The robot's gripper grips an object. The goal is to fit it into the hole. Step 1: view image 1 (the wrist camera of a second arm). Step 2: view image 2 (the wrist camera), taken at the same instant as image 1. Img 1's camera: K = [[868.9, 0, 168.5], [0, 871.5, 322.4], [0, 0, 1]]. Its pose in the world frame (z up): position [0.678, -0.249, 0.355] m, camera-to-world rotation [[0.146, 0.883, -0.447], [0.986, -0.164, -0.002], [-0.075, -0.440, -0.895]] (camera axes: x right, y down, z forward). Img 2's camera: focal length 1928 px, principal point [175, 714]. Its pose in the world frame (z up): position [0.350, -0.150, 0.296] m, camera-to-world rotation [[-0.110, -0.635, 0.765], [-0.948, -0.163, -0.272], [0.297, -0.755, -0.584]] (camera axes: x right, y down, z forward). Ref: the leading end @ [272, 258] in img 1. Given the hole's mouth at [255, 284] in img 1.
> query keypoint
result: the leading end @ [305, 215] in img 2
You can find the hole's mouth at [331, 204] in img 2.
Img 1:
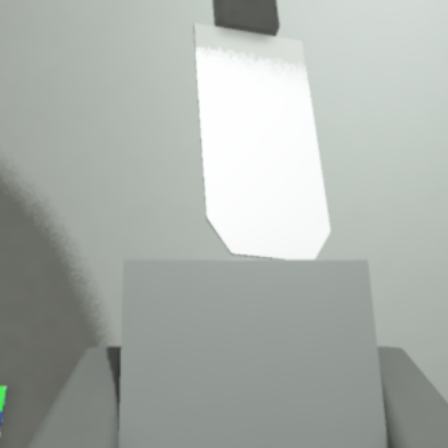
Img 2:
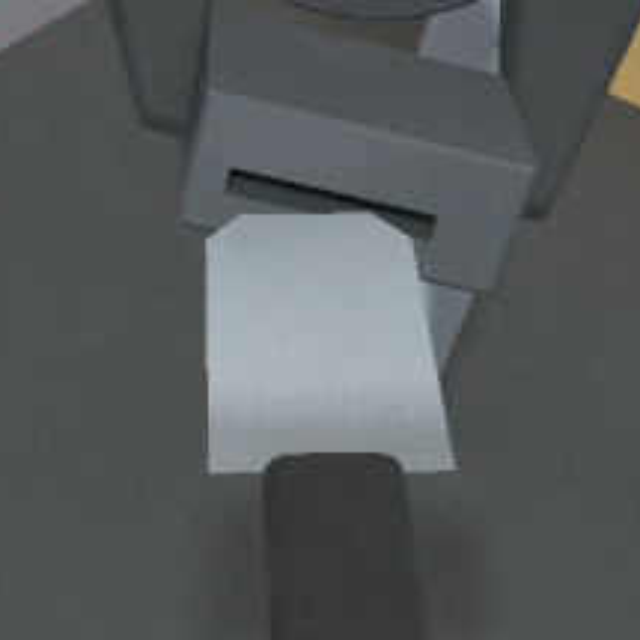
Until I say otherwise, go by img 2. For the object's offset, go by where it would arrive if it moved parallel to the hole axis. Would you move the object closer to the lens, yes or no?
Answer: No
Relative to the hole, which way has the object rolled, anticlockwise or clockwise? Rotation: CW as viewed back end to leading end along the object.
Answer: anticlockwise
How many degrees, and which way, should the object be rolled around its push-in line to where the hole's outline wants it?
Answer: 13.7° clockwise.
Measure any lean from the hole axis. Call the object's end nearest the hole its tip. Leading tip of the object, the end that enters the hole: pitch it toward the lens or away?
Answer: Away
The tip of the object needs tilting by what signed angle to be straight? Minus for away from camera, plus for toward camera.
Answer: -4.7°
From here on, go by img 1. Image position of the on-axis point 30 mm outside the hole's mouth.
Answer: [249, 160]
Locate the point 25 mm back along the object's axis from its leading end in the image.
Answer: [261, 161]
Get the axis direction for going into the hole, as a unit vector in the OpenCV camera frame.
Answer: [0.00, 0.91, -0.42]
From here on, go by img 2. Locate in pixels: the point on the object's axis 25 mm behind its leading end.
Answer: [314, 305]
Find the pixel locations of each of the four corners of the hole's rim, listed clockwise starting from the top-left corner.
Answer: [230, 167], [438, 216], [430, 241], [223, 193]
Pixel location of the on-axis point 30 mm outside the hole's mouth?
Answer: [341, 292]
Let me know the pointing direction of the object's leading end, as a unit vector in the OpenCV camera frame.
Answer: [0.01, -0.64, 0.76]
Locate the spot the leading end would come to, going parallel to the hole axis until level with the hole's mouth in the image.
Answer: [304, 199]
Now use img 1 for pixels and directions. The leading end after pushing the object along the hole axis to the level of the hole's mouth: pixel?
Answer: [274, 284]
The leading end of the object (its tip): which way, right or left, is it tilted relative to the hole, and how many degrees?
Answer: Right, 2.5°
